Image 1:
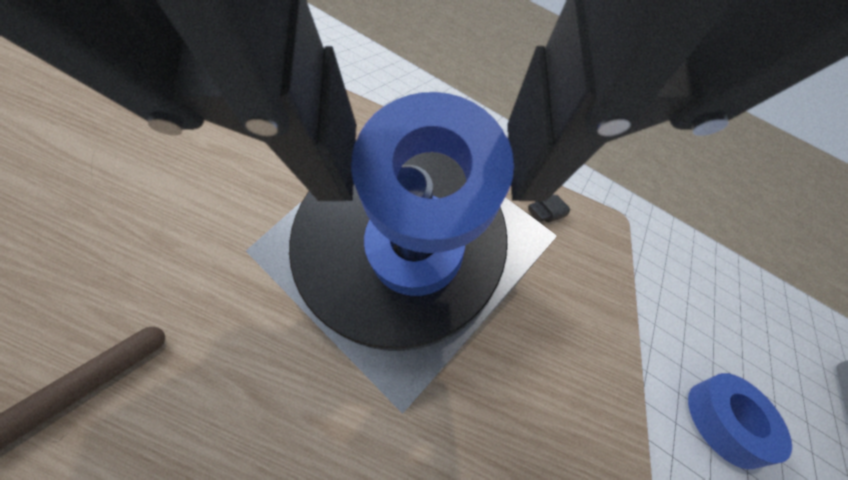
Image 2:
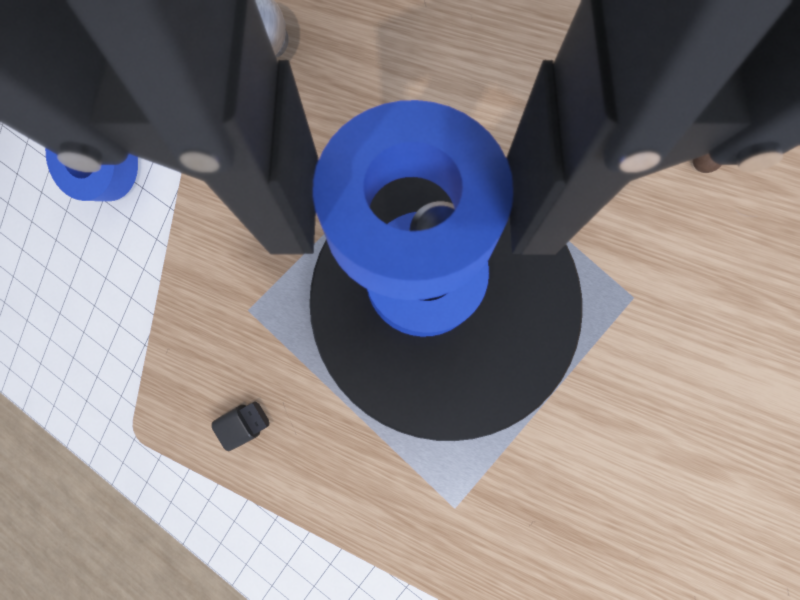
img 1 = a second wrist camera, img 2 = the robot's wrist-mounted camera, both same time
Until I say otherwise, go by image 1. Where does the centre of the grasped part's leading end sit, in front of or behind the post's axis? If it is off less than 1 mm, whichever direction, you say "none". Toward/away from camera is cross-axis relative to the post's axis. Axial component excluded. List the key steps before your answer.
Image 1: leading end at (431, 184), post at (406, 184)
Image 2: leading end at (411, 215), post at (442, 229)
Let g be the gap along the axis, d the offset away from image 1's camera, and s the offset to the right in image 1
s ≈ 7.3 mm
In image 1 it looks -1.0 mm out along the axis: 0.5 g + 0.86 d - 0.05 s = -1.0
In image 2 it looks 0.6 mm out along the axis: 0.32 g - 0.85 d - 0.41 s = 0.6
Solving: g = 3.6 mm, d = -2.9 mm
So: In front
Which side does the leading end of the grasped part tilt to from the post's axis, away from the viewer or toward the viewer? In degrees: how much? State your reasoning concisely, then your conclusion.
If it were straight, the grasped part would be seen about 30° from end-on
It's seen about 24° from end-on
Its tail end leans 30 - 24 = 6° toward the viewer, so its leading end points away from the viewer
So: 6° away
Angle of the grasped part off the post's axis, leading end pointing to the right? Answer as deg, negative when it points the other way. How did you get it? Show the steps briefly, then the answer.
Leading end at (431, 184)
10 mm back along its center line: (432, 168)
If it were straight, that would be at (430, 165)
The difference has a component of 0.9 px to the right
At about 3.76 px/mm, that's 0.9 / 3.76 = 0.2 mm
Its tail end leans asin(0.2 / 10) = 1° that way, so its leading end points to the left
So: -1
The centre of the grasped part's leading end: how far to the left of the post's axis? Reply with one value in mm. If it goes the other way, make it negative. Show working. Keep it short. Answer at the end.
Leading end at (431, 184), post at (406, 184)
Gap along the axis ≈ 3.6 mm
Pushed straight on, it lands at (431, 190)
Its miss has a component of 24.4 px to the right
Scale that way ≈ 3.32 px/mm
Offset = 24.4 / 3.32 = 7.3 mm
So: -7.3
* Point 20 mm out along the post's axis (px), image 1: (400, 144)
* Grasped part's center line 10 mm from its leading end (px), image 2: (412, 195)
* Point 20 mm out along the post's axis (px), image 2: (453, 199)
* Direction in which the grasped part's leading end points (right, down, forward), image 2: [0.00, 0.26, 0.96]
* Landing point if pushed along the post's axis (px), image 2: (410, 220)
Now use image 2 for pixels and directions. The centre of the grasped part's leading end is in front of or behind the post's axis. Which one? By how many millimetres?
0.2 mm behind
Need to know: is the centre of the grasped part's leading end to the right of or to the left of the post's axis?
Left
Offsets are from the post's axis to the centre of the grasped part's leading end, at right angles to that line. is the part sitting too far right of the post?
no
